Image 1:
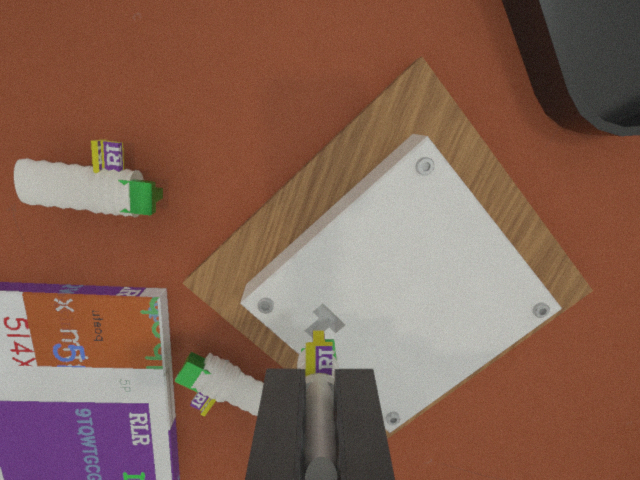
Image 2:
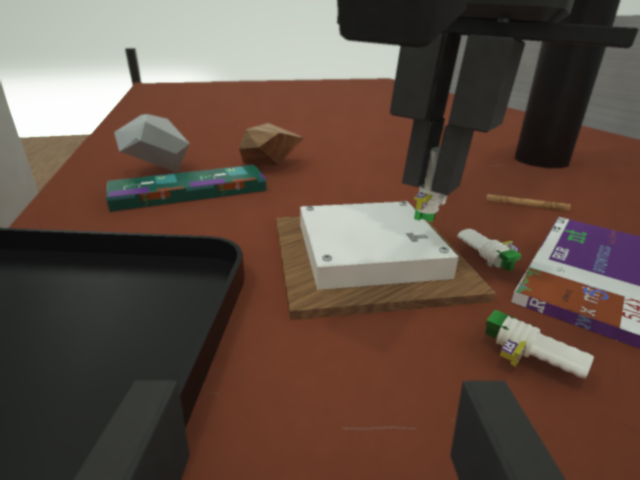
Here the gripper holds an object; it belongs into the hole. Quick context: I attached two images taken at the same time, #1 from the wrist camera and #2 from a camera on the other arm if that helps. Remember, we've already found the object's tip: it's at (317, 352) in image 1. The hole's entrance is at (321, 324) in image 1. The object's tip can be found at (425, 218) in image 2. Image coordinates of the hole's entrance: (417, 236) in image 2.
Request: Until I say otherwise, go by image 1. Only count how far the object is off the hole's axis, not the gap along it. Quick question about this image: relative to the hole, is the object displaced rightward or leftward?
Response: It's displaced leftward.

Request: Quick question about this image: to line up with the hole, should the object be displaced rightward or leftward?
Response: It should be displaced rightward.

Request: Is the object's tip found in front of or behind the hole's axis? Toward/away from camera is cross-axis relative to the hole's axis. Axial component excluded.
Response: behind

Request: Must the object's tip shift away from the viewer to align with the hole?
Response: no

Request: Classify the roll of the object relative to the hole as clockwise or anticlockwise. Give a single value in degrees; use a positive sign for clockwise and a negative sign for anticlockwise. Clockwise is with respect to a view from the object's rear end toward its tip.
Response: 43

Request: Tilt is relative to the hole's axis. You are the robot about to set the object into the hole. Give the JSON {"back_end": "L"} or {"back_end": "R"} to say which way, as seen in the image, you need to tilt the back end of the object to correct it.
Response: {"back_end": "R"}

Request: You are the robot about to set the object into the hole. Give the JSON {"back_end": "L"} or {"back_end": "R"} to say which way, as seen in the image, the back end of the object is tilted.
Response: {"back_end": "L"}

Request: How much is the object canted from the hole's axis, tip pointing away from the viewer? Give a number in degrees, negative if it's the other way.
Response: -1

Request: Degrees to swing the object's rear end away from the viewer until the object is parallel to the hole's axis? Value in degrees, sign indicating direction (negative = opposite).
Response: -1
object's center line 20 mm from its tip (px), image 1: (319, 407)
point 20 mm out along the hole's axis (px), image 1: (326, 366)
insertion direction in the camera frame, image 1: [-0.05, -0.32, 0.95]
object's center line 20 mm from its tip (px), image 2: (432, 183)
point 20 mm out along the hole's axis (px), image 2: (422, 202)
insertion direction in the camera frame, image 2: [-0.01, 0.88, 0.47]
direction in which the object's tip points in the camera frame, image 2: [-0.05, 0.89, 0.46]
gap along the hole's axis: 10 mm
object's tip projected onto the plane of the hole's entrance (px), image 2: (422, 235)
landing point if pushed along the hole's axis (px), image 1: (316, 332)

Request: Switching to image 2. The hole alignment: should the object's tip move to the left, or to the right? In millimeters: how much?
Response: 2 mm left

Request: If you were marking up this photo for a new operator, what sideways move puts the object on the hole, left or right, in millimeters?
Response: Left, 2 mm

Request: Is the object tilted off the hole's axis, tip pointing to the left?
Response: yes

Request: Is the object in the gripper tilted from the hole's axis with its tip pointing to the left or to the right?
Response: left
